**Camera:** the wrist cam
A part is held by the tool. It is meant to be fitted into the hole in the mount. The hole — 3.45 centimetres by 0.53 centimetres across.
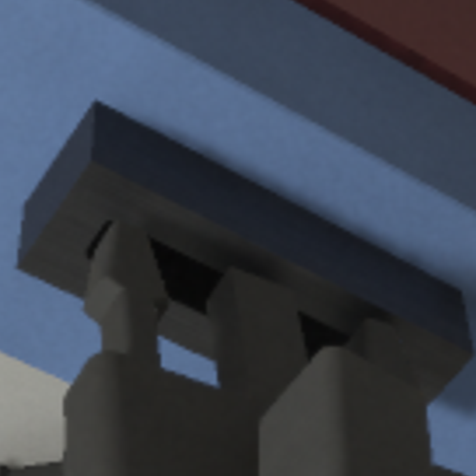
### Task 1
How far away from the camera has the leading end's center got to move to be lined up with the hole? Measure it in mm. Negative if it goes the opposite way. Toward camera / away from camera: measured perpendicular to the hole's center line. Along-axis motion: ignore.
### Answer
3.8
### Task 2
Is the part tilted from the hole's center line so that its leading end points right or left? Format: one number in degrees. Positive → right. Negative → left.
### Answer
-5
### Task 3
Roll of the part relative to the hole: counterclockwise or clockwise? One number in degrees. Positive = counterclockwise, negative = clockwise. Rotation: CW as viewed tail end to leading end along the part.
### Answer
3
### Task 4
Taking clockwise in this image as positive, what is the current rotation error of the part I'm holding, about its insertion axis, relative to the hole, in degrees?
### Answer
-3°
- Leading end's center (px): (248, 293)
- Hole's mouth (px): (251, 313)
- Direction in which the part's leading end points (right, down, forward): [-0.12, -0.65, 0.75]
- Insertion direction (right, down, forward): [-0.04, -0.64, 0.77]
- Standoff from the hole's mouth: 1.8 mm
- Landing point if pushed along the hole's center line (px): (248, 281)
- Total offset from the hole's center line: 3.8 mm
